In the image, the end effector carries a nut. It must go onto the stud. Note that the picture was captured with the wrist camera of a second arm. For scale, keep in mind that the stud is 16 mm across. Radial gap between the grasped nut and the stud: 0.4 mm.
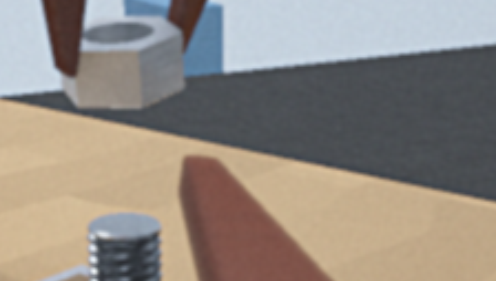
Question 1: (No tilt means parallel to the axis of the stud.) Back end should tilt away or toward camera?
away
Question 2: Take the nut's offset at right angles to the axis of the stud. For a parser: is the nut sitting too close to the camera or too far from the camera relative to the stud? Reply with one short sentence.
It is too far from the camera.
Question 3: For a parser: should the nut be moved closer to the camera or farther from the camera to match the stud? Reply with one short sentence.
It should be moved closer to the camera.
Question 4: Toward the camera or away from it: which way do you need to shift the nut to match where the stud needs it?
Toward
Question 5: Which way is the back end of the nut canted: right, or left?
It's canted left.
